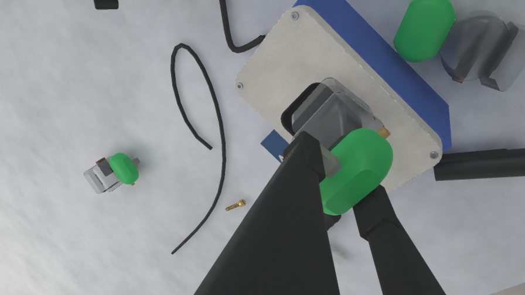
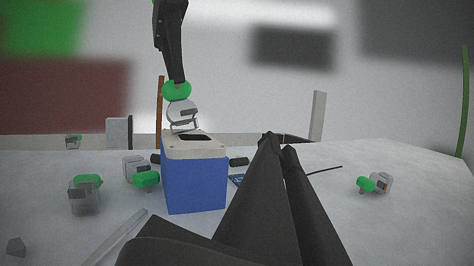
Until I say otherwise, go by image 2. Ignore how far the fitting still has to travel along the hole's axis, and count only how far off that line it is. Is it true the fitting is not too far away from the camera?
Yes
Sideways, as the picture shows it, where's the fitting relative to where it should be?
Too far left
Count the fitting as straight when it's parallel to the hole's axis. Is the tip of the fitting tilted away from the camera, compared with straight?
No
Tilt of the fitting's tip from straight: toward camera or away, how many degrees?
Toward, 15°
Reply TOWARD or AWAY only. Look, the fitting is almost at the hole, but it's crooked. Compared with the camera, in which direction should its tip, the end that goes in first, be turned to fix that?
AWAY
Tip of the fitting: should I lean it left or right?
Left.
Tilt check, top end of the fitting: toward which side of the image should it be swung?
Right
